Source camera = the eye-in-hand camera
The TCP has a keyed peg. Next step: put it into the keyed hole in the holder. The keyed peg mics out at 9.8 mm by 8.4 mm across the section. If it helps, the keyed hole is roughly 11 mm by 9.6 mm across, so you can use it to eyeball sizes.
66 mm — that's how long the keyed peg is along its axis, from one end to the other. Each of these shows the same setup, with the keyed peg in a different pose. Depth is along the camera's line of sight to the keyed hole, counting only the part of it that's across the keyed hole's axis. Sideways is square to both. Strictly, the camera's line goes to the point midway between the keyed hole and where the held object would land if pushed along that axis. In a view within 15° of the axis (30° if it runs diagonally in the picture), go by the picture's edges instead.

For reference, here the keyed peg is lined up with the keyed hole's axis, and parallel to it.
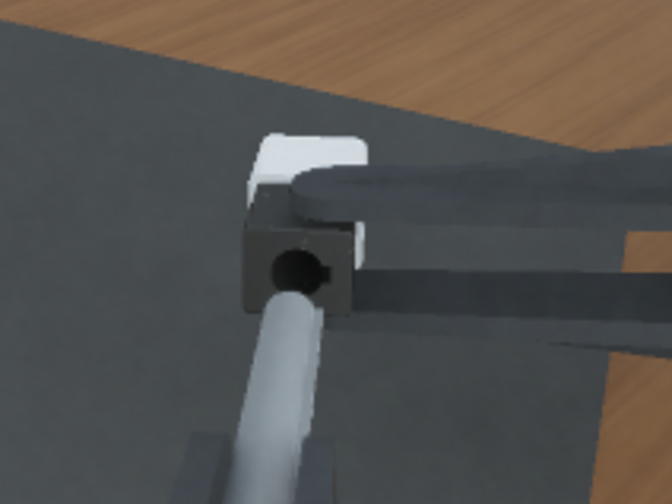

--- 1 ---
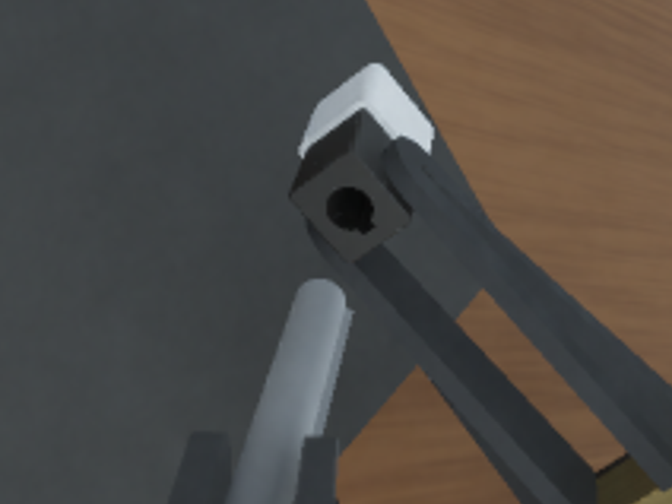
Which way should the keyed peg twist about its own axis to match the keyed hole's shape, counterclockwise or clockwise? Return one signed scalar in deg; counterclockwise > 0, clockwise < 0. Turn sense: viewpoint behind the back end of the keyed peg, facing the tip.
-23
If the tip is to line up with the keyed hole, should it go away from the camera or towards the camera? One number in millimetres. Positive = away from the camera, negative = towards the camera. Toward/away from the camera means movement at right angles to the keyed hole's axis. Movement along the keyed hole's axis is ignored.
3.6
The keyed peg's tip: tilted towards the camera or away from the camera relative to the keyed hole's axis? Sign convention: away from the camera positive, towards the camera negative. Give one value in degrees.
0
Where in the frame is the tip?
(321, 299)
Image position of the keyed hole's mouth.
(349, 208)
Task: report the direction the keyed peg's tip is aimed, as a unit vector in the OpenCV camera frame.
[0.10, -0.45, 0.89]
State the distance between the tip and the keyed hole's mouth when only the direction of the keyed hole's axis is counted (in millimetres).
44.3 mm

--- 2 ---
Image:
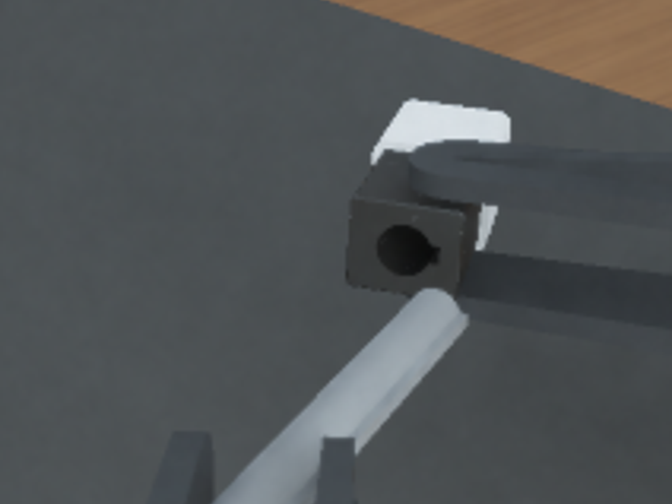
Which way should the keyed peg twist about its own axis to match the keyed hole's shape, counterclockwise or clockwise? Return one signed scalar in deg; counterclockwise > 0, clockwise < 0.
-2
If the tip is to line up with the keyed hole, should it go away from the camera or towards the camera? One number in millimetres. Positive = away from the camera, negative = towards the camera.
-1.8
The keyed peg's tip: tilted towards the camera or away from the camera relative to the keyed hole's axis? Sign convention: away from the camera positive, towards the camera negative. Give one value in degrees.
-7
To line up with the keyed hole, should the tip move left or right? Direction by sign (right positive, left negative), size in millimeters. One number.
-9.1
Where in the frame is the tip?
(437, 310)
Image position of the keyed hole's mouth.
(403, 250)
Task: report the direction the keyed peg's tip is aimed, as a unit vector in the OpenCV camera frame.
[0.45, -0.42, 0.79]
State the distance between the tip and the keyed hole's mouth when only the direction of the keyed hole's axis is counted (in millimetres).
11.1 mm

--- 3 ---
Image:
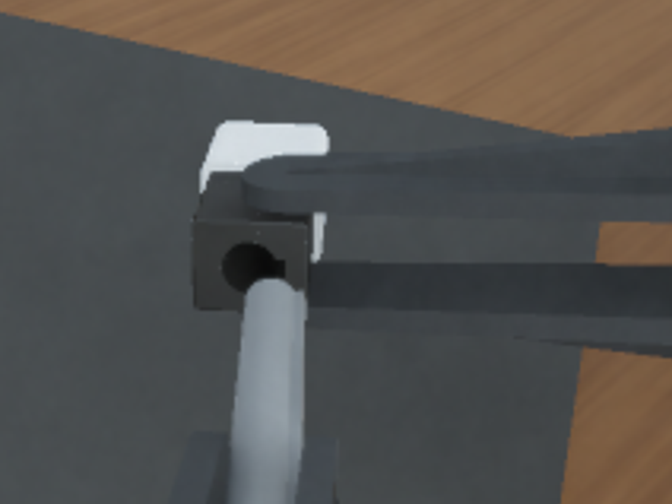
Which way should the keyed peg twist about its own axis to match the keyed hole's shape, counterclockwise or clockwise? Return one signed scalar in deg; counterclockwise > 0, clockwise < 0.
-11
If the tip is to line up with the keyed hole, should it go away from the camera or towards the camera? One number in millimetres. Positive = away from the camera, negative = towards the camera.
-1.5
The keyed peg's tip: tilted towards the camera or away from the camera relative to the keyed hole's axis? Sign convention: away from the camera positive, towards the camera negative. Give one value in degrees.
-2
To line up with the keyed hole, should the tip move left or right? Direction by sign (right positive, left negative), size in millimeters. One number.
-4.6
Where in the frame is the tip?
(271, 299)
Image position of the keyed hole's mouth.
(249, 268)
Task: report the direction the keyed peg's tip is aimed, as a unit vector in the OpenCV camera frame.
[-0.05, -0.45, 0.89]
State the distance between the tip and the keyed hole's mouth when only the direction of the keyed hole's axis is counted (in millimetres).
7.2 mm

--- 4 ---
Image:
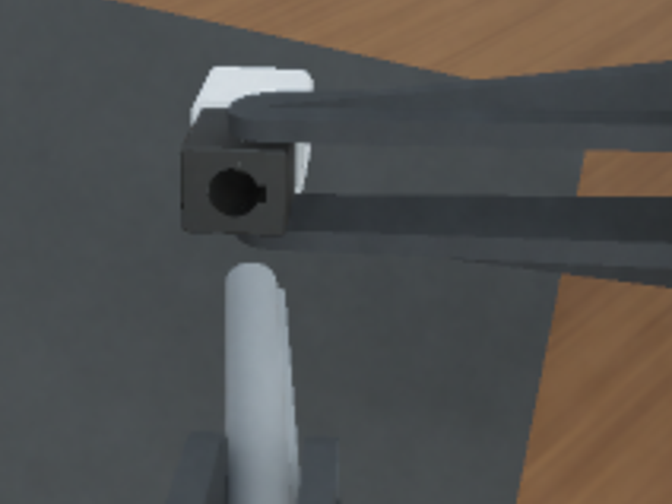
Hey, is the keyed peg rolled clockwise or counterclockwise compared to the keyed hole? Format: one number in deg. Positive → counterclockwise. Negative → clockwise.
-24
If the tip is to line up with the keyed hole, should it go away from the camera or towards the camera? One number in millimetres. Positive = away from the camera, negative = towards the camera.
-2.0
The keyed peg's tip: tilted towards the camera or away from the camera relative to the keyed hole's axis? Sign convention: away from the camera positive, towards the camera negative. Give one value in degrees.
-4
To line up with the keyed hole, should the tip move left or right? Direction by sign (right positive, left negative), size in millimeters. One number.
-7.2
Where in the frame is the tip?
(250, 282)
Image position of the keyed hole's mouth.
(233, 192)
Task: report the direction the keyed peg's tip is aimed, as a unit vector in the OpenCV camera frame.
[-0.11, -0.51, 0.85]
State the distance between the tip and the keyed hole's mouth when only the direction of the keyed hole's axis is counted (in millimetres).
30.4 mm

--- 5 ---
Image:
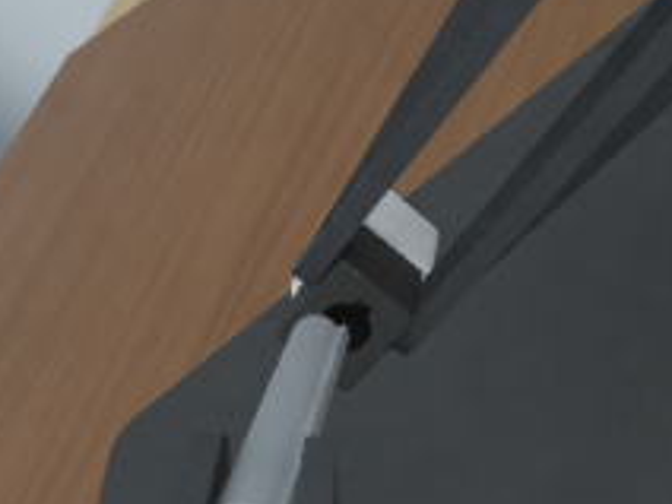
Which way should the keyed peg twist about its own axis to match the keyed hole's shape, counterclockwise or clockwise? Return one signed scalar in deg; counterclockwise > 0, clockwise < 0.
33
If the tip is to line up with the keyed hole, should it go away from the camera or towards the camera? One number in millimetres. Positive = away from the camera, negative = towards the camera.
1.5
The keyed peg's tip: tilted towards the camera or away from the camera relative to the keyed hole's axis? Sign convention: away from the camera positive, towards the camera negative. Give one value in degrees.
1
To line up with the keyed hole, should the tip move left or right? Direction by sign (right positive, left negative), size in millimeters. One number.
3.9
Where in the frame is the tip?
(316, 337)
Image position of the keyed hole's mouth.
(344, 328)
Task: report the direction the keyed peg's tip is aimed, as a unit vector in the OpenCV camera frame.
[0.08, -0.31, 0.95]
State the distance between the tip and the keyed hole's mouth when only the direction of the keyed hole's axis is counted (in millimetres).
11.3 mm

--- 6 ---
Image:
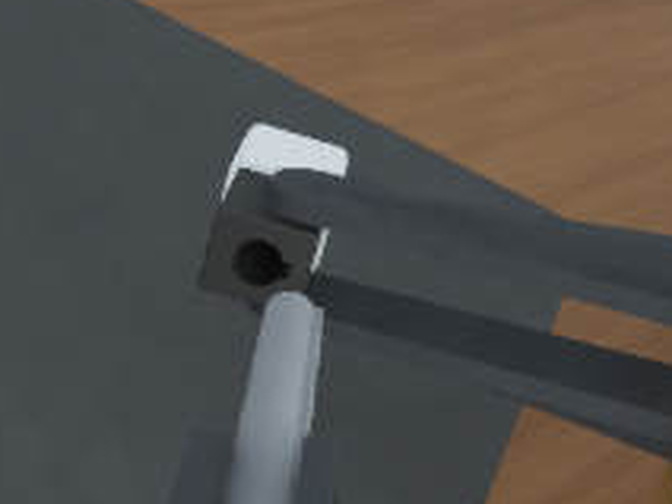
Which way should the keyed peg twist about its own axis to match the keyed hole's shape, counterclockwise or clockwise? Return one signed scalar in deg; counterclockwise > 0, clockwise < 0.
-19
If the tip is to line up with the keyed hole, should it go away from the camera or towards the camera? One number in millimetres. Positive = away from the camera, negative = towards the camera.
4.2
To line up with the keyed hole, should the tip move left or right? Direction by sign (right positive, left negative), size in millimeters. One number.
-8.1
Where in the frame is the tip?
(290, 312)
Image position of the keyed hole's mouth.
(257, 263)
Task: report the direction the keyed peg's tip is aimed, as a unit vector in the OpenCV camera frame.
[0.01, -0.40, 0.92]
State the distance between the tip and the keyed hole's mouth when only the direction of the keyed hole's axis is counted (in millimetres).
24.5 mm

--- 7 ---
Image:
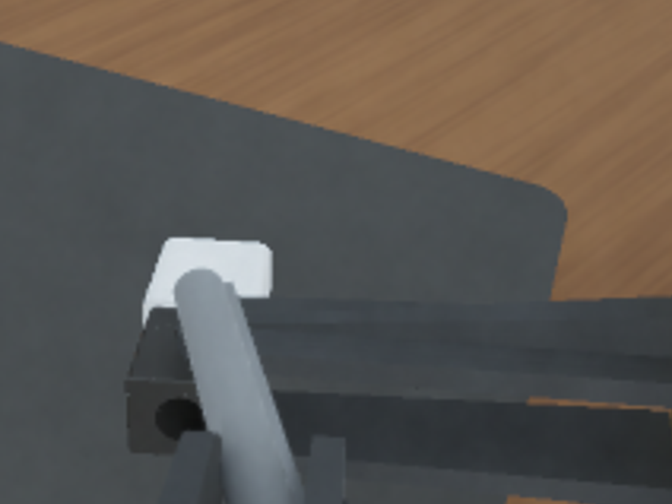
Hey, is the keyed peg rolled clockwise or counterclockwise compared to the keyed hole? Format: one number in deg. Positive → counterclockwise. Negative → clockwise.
1
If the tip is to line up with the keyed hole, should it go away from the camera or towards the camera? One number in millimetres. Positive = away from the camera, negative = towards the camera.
31.5
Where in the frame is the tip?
(198, 288)
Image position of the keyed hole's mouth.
(181, 420)
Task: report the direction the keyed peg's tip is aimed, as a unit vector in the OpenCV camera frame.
[-0.27, -0.49, 0.83]
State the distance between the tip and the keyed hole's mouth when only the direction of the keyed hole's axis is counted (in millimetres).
5.6 mm
